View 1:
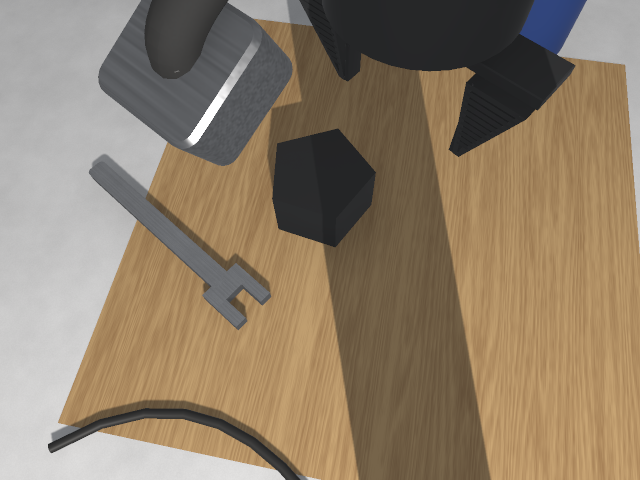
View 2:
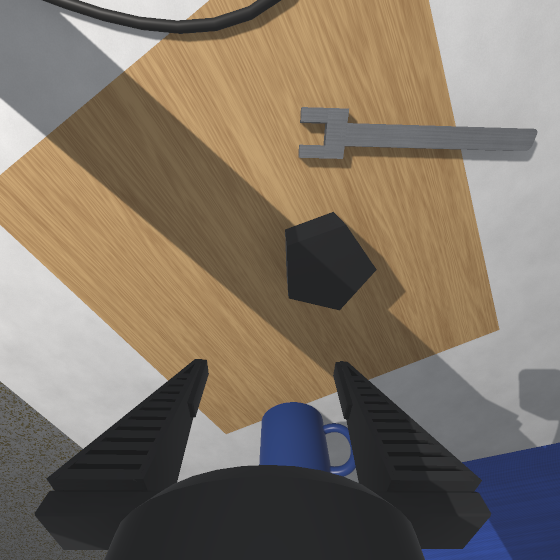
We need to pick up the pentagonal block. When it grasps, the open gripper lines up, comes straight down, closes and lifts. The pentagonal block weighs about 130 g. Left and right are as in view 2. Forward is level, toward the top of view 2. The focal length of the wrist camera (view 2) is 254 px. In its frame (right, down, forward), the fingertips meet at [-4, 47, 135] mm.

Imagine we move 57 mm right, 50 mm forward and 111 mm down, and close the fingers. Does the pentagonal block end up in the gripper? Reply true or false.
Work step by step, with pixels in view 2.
Open fingertips: [301, 220] and [381, 223]
Their height above the table: 9 mm
Way in: a finger hits the pentagonal block at [305, 239].
Answer: false

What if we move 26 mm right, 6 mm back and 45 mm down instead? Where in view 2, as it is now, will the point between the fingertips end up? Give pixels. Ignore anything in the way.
[310, 325]

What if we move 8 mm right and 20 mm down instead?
[285, 342]

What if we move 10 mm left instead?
[252, 367]

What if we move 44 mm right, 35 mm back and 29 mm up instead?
[359, 463]
